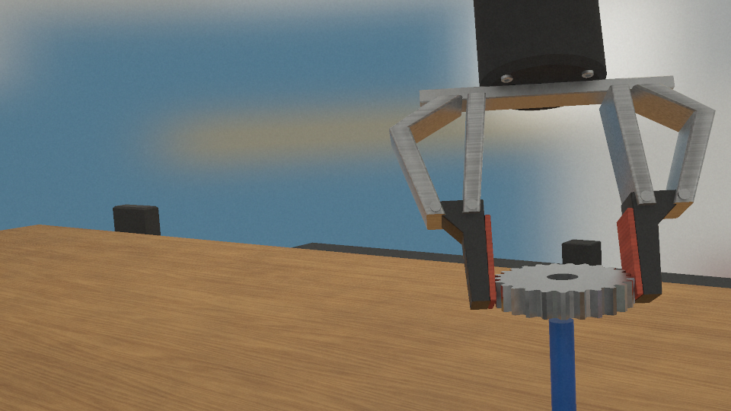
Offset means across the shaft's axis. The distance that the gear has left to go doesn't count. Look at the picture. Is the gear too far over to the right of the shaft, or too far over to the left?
right
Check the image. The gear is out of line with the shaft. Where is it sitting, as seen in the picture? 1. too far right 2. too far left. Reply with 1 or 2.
1
